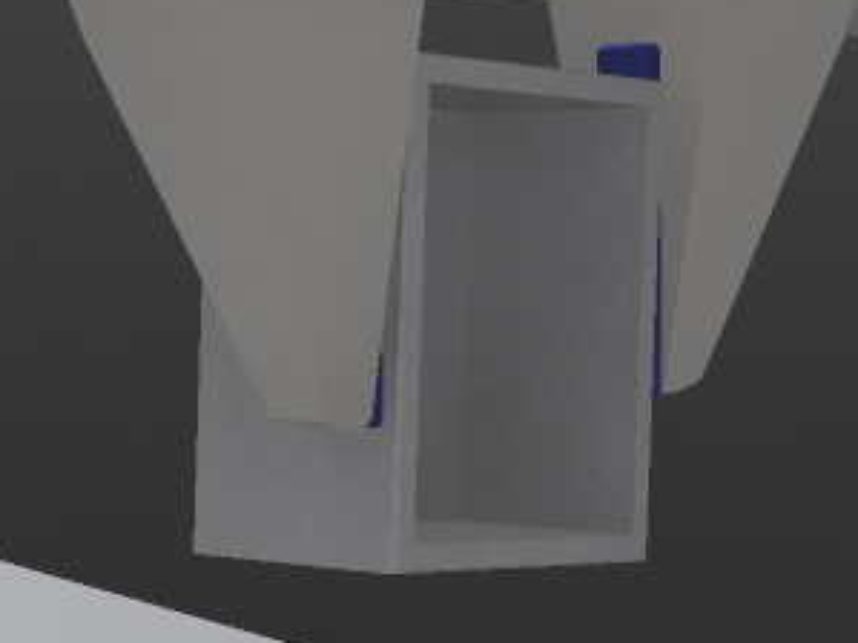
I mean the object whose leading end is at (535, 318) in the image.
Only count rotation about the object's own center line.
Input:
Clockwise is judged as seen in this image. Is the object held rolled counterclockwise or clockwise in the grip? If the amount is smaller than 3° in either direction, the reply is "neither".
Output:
Clockwise
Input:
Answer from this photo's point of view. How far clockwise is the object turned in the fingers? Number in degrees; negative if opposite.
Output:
4
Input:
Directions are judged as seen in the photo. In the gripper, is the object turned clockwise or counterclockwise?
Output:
Clockwise
